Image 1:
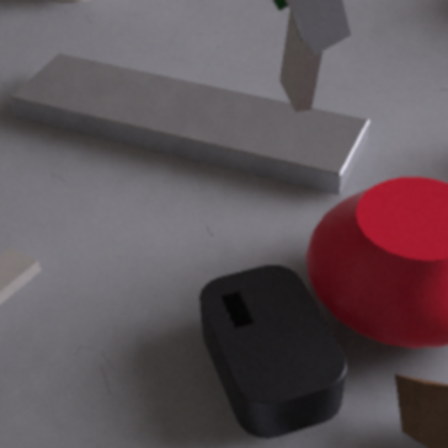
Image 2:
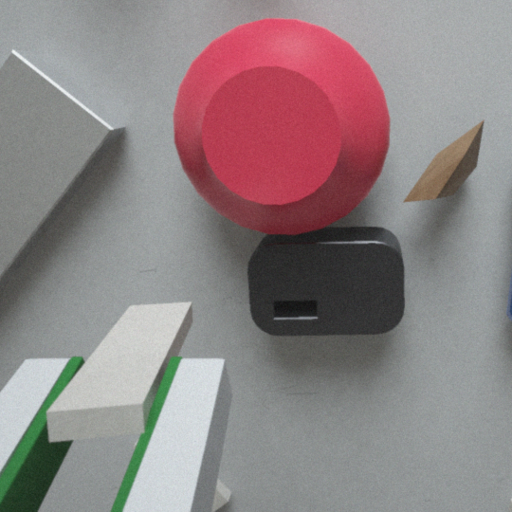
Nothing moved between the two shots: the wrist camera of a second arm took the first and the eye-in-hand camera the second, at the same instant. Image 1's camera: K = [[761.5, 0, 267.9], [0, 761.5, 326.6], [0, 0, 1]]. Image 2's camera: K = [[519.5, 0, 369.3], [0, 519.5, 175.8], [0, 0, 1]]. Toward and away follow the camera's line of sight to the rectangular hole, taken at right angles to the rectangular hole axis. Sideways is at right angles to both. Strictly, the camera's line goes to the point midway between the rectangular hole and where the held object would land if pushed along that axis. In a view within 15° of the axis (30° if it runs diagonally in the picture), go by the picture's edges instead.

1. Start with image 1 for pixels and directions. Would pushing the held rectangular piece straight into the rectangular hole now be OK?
No. Swing the held rectangular piece's tail end 6.0 deg left and 7.5 deg to the far side, pivoting on its leading end. Move the held rectangular piece 16 mm left and 27 mm to the near side. Then slide it straight in.
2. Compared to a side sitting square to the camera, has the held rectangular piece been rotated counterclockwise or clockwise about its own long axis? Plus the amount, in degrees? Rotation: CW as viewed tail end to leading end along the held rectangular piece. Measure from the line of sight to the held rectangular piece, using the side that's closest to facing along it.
Counterclockwise, 26.4 deg
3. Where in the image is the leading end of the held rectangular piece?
[295, 95]
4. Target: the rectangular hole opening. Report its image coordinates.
[236, 308]
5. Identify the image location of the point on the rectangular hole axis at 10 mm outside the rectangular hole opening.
[235, 284]
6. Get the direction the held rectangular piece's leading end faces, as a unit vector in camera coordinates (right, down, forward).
[-0.11, 0.56, 0.82]
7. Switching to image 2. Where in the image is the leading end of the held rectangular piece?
[161, 313]
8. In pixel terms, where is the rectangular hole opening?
[295, 309]
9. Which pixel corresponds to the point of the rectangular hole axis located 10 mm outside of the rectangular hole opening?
[290, 324]
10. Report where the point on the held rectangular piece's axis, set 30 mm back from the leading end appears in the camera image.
[117, 387]
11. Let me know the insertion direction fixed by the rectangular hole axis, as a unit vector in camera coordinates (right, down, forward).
[0.00, -0.19, 0.98]
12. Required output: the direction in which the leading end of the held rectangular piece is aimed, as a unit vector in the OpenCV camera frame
[-0.16, -0.13, 0.98]
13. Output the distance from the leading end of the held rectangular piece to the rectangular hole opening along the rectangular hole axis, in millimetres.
54 mm
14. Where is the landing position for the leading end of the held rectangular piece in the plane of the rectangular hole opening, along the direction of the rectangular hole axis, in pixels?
[228, 237]
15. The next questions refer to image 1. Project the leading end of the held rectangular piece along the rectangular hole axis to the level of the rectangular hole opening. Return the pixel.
[290, 245]
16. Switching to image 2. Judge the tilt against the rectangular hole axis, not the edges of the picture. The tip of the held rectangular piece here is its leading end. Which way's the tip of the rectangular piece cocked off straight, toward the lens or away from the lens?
Away
